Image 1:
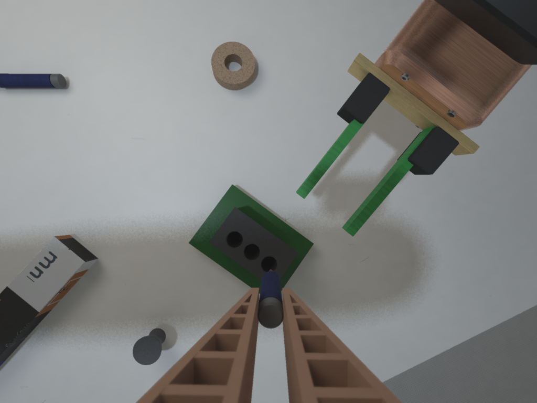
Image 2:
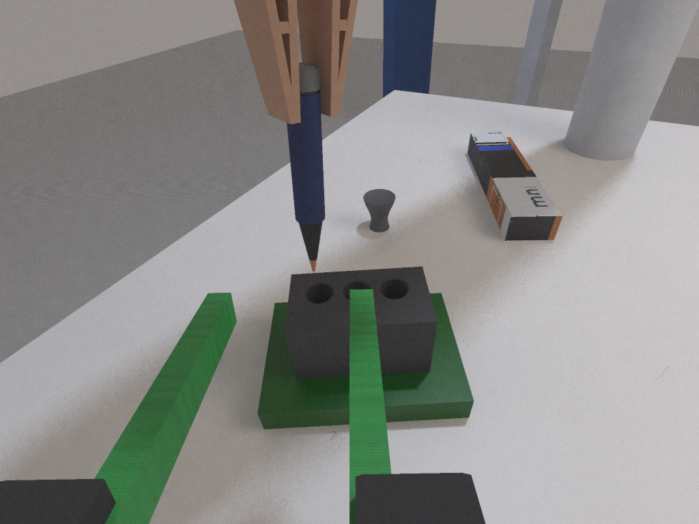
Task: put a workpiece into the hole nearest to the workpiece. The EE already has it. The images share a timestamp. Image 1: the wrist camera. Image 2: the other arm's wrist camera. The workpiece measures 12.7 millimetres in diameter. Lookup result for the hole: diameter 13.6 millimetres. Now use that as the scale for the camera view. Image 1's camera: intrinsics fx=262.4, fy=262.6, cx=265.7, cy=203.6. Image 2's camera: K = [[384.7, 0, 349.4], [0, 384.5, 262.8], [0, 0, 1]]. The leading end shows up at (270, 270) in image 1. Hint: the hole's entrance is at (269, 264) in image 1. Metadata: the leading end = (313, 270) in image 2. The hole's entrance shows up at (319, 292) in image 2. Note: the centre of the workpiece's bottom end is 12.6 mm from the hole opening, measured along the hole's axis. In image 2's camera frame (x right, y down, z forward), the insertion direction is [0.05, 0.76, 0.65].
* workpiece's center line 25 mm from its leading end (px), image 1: (270, 279)
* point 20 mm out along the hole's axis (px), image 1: (271, 269)
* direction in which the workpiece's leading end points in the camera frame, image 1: [0.02, 0.00, 1.00]
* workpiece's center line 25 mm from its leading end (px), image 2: (310, 223)
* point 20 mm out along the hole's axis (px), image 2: (314, 261)
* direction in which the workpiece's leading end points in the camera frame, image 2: [0.00, 0.82, 0.57]
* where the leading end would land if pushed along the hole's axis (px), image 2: (316, 289)
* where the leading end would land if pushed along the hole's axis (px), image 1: (269, 267)
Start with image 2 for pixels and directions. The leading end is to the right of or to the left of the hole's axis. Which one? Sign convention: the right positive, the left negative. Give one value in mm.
-1.0
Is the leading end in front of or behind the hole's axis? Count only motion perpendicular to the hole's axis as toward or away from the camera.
behind
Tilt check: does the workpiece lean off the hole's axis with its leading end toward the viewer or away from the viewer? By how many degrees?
6° toward
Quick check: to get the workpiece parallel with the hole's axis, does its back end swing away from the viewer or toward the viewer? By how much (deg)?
6° toward
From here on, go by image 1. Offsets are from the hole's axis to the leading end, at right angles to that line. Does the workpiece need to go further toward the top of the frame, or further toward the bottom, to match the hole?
Further toward the top
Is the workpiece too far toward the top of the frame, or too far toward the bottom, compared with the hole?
Too far toward the bottom
